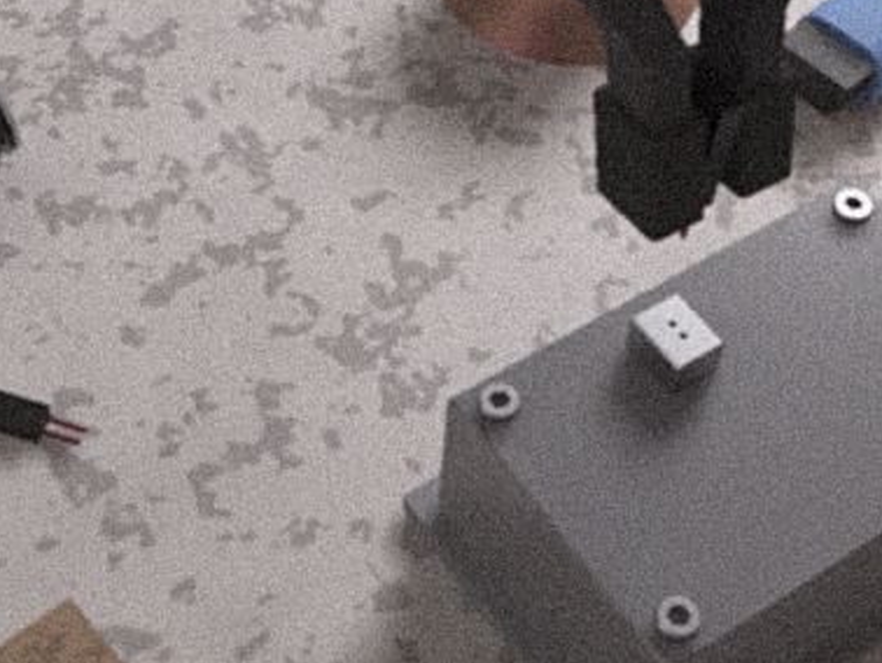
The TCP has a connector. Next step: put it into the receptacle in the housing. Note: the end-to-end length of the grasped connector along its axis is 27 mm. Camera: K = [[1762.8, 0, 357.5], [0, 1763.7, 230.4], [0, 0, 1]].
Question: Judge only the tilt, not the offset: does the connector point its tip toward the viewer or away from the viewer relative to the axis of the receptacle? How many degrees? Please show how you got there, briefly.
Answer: If it were straight, the connector would be seen about 40° from end-on
It's seen about 43° from end-on
Its rear end leans 43 - 40 = 3° away from the viewer, so its tip points toward the viewer
Final answer: 3 degrees toward

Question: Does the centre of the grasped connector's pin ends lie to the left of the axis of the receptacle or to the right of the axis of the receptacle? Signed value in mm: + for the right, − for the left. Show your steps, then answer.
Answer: Tip at (677, 231), receptacle at (678, 329)
Gap along the axis ≈ 22.4 mm
Pushed straight in, it lands at (654, 326)
Its miss has a component of 23.8 px to the left
Scale that way ≈ 6.88 px/mm
Offset = 23.8 / 6.88 = 3.5 mm
Final answer: -3.5

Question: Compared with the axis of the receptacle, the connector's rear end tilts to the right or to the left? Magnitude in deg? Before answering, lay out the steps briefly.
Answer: Tip at (677, 231)
20 mm back along its center line: (708, 130)
If it were straight, that would be at (700, 133)
The difference has a component of 6.8 px to the right
At about 7.85 px/mm, that's 6.8 / 7.85 = 0.9 mm
Its rear end leans asin(0.9 / 20) = 3° that way, so its tip points to the left
Final answer: 3 degrees right

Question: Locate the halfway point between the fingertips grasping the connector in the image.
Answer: (693, 184)

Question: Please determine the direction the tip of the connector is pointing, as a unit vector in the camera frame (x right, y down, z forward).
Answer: [-0.06, 0.65, 0.75]
